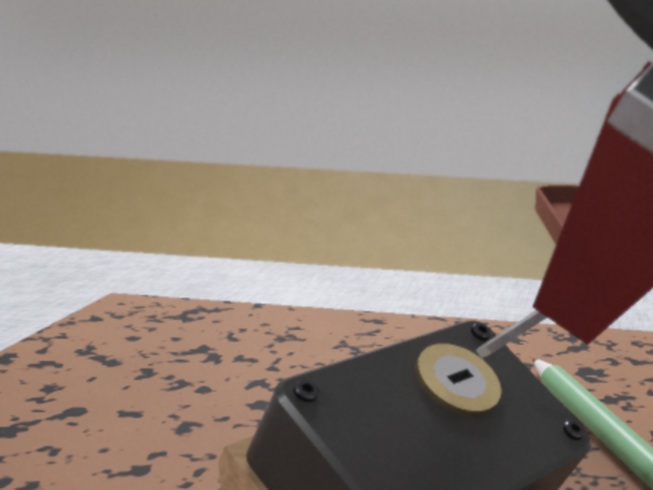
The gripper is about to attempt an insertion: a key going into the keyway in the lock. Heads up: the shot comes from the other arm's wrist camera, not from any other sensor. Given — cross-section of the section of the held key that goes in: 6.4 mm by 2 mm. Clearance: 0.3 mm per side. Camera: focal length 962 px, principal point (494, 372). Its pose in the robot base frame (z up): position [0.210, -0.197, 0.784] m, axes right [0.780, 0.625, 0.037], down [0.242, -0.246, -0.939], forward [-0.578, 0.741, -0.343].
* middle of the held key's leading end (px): (479, 353)
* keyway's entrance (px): (460, 376)
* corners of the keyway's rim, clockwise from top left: (446, 376), (466, 368), (474, 376), (453, 384)
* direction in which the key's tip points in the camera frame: [-0.81, 0.51, 0.27]
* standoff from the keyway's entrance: 8.4 mm
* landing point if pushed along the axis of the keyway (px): (463, 379)
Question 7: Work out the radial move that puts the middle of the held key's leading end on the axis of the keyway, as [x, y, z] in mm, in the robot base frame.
[-0.8, 0.0, 0.5]
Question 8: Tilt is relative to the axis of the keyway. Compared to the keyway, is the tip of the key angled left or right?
Left.
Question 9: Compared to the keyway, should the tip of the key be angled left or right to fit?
Right.
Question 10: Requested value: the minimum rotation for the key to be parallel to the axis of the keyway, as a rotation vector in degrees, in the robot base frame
[22, -15, -14]
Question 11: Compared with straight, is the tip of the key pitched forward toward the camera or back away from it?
The tip is pitched forward toward the camera.
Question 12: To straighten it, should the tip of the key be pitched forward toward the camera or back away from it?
The tip should be pitched back away from the camera.
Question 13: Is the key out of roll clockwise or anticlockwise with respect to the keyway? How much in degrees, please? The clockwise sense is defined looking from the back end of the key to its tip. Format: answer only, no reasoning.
anticlockwise, 21.3 deg
